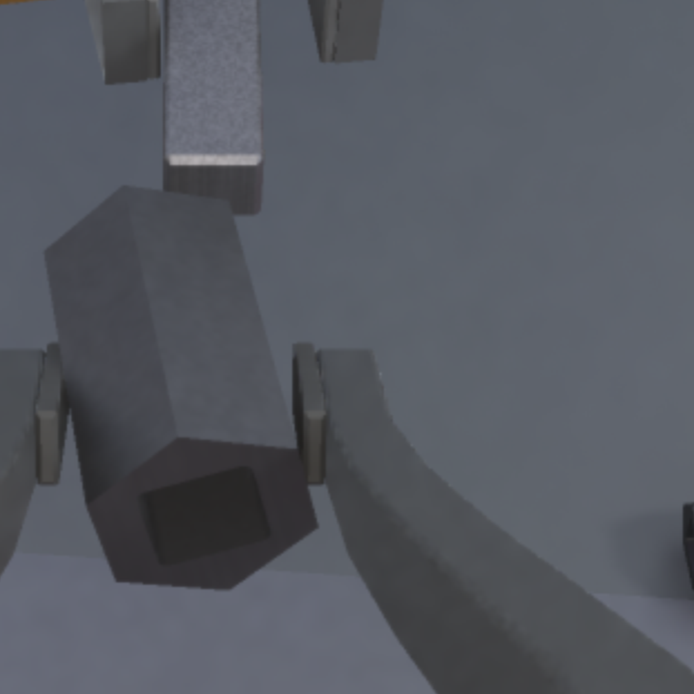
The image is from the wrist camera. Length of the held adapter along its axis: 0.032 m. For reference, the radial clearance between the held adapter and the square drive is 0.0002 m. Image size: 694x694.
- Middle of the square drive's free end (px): (213, 190)
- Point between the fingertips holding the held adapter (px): (180, 375)
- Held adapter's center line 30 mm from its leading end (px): (200, 497)
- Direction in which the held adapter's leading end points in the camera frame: [-0.16, -0.67, 0.72]
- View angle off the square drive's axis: 54 degrees
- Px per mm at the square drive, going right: 10.5
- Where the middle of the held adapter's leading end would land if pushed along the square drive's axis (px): (148, 209)
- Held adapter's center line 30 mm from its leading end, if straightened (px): (145, 549)
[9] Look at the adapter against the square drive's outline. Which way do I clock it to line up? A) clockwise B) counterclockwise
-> A
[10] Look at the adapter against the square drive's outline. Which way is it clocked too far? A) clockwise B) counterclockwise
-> B
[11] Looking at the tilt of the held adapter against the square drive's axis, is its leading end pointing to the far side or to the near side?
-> Far side
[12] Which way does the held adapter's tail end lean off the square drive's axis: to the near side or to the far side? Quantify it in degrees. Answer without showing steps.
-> Near side, 14 degrees
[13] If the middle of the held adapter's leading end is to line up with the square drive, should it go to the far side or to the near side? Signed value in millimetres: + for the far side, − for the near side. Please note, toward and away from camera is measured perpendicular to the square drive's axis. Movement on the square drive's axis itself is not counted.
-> -3.0
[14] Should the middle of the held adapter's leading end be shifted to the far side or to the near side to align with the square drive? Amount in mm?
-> Near side, 3.0 mm
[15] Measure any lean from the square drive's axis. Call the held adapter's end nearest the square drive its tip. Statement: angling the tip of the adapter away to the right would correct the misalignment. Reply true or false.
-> true
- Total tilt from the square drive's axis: 17 degrees
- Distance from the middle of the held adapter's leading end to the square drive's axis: 6.9 mm
